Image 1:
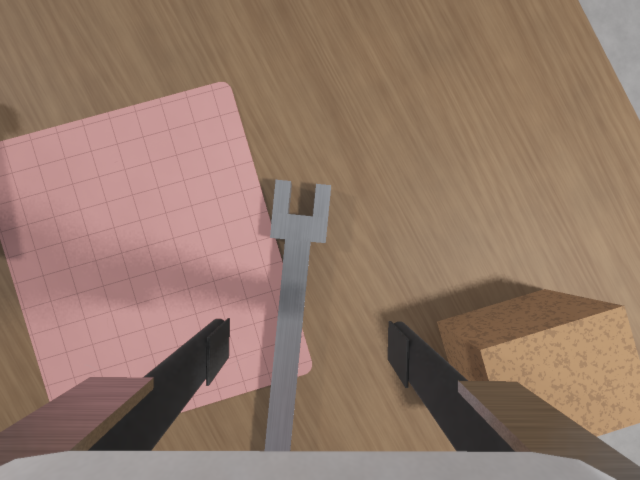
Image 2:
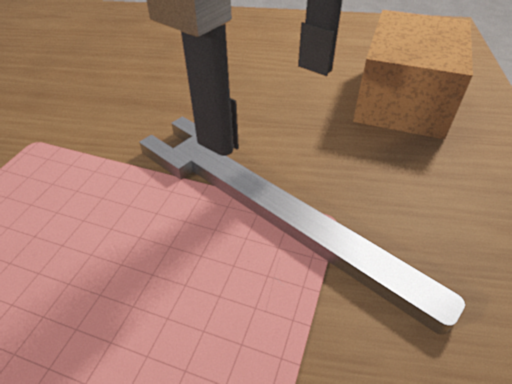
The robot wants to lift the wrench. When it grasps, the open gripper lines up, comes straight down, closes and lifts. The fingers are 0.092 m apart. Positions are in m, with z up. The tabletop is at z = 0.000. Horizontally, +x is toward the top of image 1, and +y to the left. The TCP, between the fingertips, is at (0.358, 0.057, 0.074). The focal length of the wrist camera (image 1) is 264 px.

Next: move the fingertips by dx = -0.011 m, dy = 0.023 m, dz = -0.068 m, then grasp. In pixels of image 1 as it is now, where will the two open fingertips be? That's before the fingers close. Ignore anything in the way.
(227, 320) and (337, 322)

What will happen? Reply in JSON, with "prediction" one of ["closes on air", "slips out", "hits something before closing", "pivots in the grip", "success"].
{"prediction": "success"}

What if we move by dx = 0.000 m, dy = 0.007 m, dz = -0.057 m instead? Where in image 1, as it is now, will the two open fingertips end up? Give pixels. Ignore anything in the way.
(243, 311) and (359, 313)

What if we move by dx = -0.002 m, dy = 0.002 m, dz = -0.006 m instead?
(230, 337) and (382, 339)
